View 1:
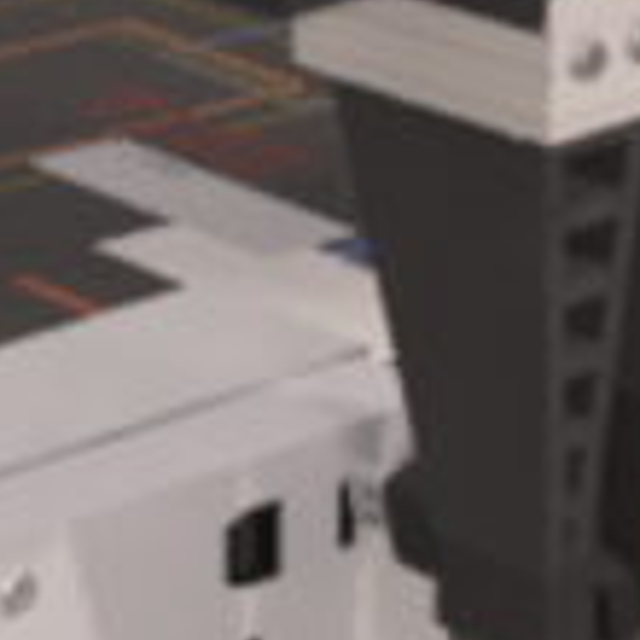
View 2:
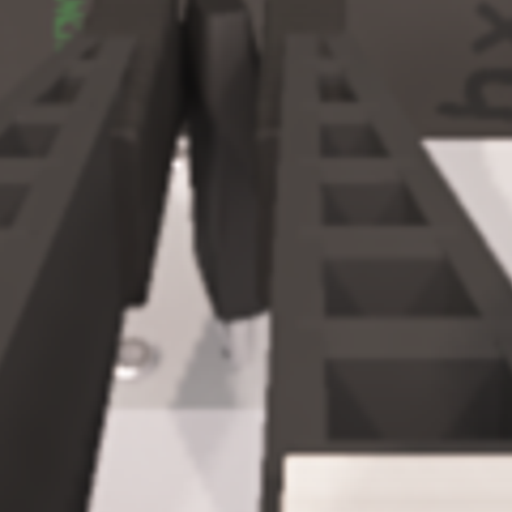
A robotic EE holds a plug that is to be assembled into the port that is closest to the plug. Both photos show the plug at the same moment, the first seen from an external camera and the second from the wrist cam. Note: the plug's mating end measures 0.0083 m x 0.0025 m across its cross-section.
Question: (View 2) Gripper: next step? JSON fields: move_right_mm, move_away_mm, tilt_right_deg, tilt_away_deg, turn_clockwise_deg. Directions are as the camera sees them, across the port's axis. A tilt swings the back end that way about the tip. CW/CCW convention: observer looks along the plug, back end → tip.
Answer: {"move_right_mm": 0.4, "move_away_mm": 3.1, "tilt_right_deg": 2, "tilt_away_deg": -4, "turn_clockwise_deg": 18}
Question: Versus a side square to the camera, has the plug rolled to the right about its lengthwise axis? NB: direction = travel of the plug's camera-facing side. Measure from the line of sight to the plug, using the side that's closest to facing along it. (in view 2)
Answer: yes
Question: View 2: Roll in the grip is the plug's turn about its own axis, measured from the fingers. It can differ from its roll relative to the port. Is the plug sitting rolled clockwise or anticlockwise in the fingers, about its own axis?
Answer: anticlockwise
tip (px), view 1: (356, 489)
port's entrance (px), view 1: (346, 513)
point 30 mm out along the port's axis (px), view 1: (548, 592)
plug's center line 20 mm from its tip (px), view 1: (493, 551)
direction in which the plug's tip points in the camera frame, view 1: [-0.61, -0.27, 0.74]
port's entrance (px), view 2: (239, 328)
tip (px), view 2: (235, 342)
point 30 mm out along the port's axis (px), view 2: (235, 81)
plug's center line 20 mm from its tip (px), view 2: (226, 169)
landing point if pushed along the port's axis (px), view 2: (235, 351)
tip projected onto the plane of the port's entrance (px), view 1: (348, 486)
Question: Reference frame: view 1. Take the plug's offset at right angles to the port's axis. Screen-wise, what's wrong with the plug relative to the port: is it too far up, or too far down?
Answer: It's too far up on the screen.
